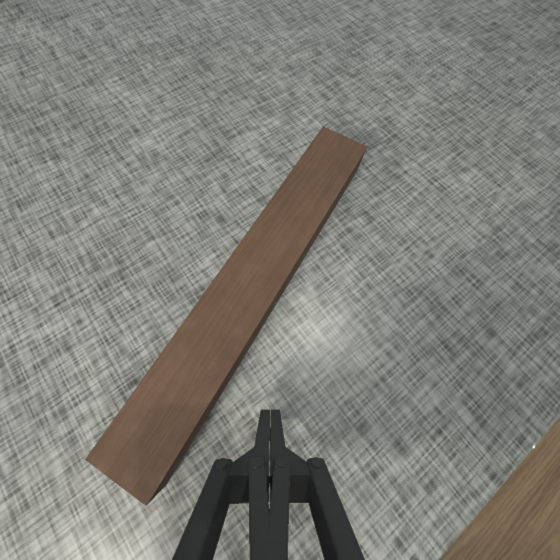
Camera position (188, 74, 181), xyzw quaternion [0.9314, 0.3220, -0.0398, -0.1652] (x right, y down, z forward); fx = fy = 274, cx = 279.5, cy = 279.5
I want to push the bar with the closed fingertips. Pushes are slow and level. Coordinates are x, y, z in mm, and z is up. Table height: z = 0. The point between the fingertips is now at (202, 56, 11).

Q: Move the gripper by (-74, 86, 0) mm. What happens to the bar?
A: It slides along with almost no turn.

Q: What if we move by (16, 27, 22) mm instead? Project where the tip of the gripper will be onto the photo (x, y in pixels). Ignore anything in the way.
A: (328, 401)

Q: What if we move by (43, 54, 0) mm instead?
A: (385, 389)
